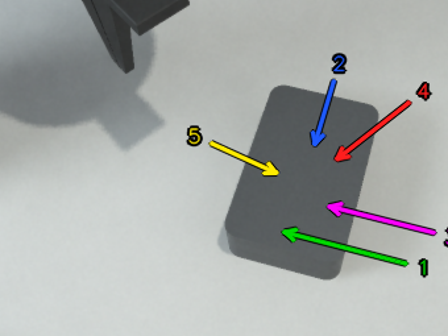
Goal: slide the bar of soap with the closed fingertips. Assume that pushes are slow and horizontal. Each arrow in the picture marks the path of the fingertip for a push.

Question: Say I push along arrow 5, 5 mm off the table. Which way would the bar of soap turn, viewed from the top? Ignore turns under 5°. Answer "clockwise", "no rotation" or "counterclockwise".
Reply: no rotation
